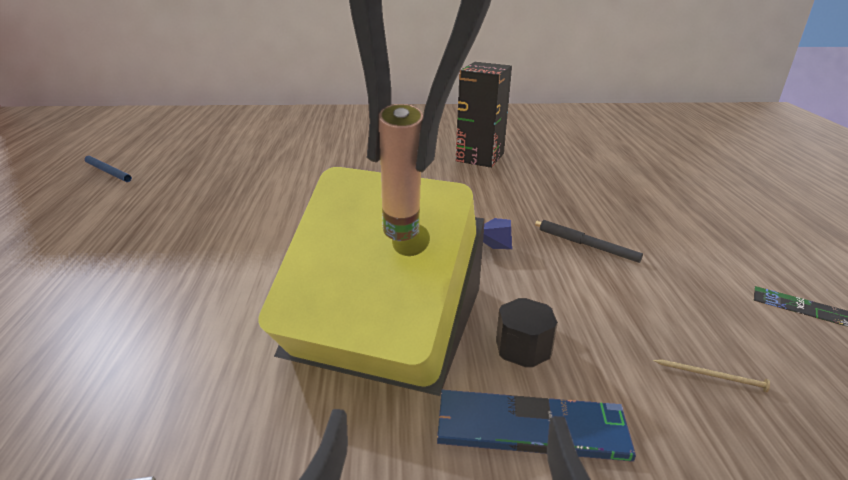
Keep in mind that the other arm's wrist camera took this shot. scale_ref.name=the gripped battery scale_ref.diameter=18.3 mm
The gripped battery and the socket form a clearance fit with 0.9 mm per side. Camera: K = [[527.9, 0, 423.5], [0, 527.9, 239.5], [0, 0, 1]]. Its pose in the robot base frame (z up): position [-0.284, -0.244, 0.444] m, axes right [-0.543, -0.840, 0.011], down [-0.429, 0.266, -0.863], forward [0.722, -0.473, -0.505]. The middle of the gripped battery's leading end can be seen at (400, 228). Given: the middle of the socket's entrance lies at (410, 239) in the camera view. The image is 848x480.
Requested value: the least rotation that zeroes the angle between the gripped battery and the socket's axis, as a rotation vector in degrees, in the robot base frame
[-16, -7, -3]

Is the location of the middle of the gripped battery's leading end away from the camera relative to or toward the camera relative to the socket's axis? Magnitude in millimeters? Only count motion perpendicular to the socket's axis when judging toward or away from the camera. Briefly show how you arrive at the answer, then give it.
Tip at (400, 228), socket at (410, 239)
Gap along the axis ≈ 12.9 mm
Pushed straight in, it lands at (405, 241)
Its miss has a component of 0.5 px toward the camera
Scale that way ≈ 1.62 px/mm
Offset = 0.5 / 1.62 = 0.3 mm
Answer: Toward, 0.3 mm

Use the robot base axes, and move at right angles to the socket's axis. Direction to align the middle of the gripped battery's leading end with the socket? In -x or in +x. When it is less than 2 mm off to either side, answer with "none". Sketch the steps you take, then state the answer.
Move right ≈ 3.2 mm, along [-0.37, -0.89, 0.26]
Move away from the camera ≈ 0.3 mm, along [0.87, -0.24, 0.43]
x: 3.2 × -0.37 + 0.3 × 0.87 = -0.9 mm
Answer: none

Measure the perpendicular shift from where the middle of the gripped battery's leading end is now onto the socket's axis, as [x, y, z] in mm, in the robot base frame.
[-0.9, -2.9, 1.0]

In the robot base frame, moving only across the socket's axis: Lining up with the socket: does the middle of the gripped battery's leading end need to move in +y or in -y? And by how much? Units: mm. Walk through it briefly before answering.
Move right ≈ 3.2 mm, along [-0.37, -0.89, 0.26]
Move away from the camera ≈ 0.3 mm, along [0.87, -0.24, 0.43]
y: 3.2 × -0.89 + 0.3 × -0.24 = -2.9 mm
Answer: -y, 2.9 mm

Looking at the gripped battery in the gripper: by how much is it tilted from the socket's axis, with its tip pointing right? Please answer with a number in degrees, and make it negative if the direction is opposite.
-13

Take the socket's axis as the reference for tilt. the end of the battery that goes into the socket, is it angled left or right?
left

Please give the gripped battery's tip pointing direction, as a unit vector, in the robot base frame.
[0.22, -0.11, -0.97]

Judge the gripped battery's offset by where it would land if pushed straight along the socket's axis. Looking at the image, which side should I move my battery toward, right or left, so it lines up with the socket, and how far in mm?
Right, 3.2 mm

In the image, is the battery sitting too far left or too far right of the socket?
Left

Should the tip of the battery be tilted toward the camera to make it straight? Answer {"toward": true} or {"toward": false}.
{"toward": false}
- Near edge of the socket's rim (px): (415, 255)
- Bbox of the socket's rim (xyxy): [392, 223, 429, 256]
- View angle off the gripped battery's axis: 47°
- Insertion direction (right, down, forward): [0.14, 0.51, 0.85]
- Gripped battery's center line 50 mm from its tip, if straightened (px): (380, 166)
